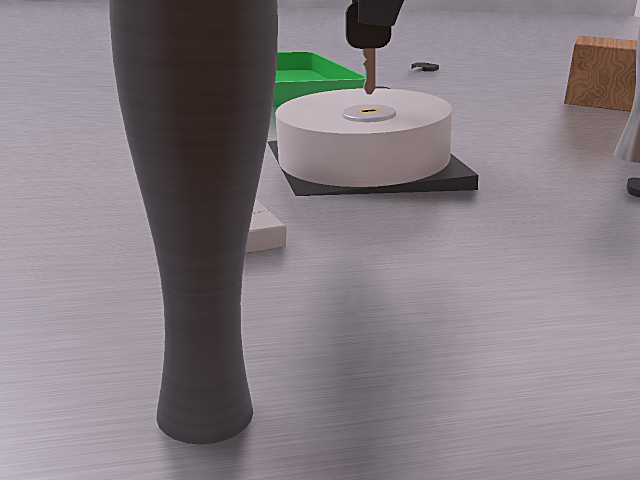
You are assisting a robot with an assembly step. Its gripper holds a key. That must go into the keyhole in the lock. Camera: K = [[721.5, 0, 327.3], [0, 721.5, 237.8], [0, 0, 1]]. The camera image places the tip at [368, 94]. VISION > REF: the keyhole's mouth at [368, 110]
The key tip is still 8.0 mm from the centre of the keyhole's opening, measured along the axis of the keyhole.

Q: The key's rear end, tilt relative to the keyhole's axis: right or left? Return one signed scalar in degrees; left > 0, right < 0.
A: 0
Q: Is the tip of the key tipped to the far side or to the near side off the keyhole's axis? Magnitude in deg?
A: Near side, 7°
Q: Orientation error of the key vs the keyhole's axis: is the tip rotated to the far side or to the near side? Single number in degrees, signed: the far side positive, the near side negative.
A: -7
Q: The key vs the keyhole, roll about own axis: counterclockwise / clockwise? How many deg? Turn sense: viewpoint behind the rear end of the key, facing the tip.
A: Can't tell exactly from this view: somewhere between 17° clockwise and 20° counterclockwise. A closer look or another angle would help.
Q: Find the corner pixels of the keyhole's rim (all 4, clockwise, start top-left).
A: [361, 110], [374, 109], [376, 111], [362, 112]
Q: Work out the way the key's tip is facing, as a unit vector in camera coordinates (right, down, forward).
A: [0.02, 0.95, 0.30]
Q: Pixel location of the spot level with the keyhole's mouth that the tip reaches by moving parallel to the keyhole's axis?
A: [369, 110]
